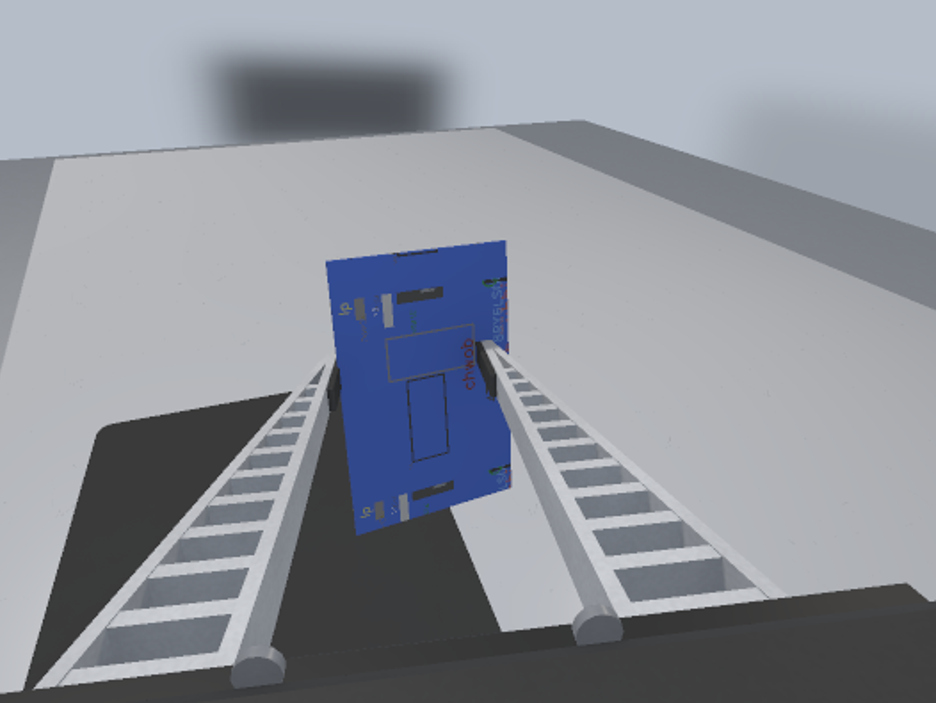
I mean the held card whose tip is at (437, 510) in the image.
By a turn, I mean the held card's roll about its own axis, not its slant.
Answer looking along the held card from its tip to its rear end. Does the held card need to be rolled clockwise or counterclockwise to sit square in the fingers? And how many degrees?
17° counterclockwise
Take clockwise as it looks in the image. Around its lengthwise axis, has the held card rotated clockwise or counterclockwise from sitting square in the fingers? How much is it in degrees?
17° counterclockwise
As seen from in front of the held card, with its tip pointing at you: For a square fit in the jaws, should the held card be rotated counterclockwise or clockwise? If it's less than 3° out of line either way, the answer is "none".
Counterclockwise
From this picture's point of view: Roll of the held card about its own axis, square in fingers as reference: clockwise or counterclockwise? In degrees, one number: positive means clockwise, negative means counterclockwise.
-17
